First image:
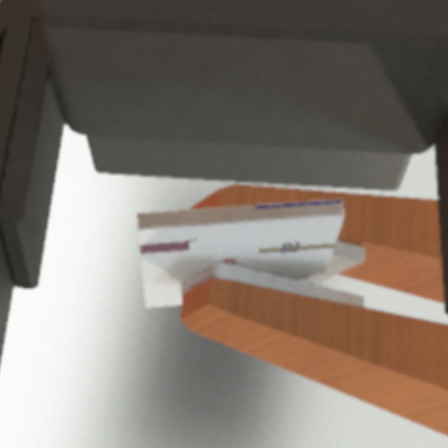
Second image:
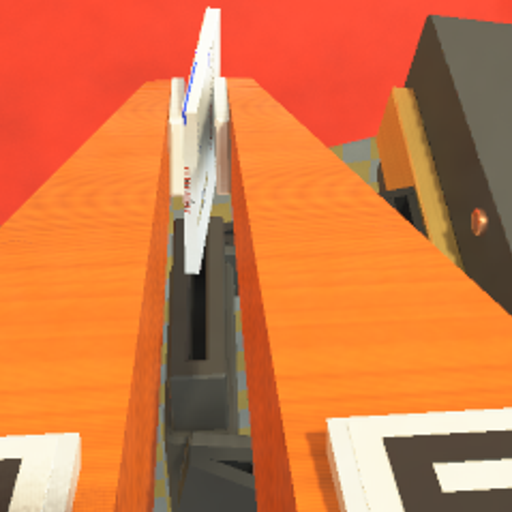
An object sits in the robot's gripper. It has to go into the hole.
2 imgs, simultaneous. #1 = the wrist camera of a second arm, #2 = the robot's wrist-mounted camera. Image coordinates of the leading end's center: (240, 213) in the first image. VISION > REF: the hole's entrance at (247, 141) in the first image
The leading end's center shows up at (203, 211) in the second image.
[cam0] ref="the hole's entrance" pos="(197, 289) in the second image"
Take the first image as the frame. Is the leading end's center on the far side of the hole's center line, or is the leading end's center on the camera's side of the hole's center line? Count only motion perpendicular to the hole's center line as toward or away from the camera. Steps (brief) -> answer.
The first image: leading end at (240, 213), hole at (247, 141)
The second image: leading end at (203, 211), hole at (197, 289)
Let g be the gap along the axis, d the offset away from the first image's camera, and s the offset to the right in the first image
s ≈ -0.4 mm
In the first image it looks 8.4 mm out along the axis: 0.37 g - 0.93 d = 8.4
In the second image it looks 11.3 mm out along the axis: 0.61 g + 0.05 d - 0.79 s = 11.3
Solving: g = 18.2 mm, d = -1.8 mm
Answer: Camera's side
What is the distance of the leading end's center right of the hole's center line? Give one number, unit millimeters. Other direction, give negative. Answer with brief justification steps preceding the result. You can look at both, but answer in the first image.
Leading end at (240, 213), hole at (247, 141)
Gap along the axis ≈ 18.3 mm
Pushed straight in, it lands at (243, 156)
Its miss has a component of 3.8 px left
Scale that way ≈ 9.7 px/mm
Offset = 3.8 / 9.7 = 0.4 mm
Answer: -0.4
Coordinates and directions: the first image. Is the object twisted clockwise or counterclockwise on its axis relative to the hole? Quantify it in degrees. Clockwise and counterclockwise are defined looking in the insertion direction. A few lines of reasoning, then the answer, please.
Across its leading end, its midline runs from (137, 221) to (343, 206)
Matched to the hole, that would run from (137, 206) to (344, 221)
So it's rolled about 8° clockwise
Answer: 8° clockwise
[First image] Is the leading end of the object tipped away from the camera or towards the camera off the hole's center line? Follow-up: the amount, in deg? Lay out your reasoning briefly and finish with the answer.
Leading end at (240, 213)
10 mm back along its center line: (237, 242)
If it were straight, that would be at (239, 239)
The difference has a component of 2.3 px towards the camera
At about 7.93 px/mm, that's 2.3 / 7.93 = 0.3 mm
Its back end leans asin(0.3 / 10) = 2° that way, so its leading end points away from the camera
Answer: 2° away
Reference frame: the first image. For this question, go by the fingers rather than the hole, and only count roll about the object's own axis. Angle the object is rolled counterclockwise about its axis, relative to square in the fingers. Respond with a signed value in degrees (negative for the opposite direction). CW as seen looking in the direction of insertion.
-9
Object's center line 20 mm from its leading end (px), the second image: (202, 117)
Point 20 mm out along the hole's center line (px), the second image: (192, 206)
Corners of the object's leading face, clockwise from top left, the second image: (208, 157), (219, 158), (199, 274), (185, 273)
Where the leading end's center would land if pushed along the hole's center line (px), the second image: (208, 287)
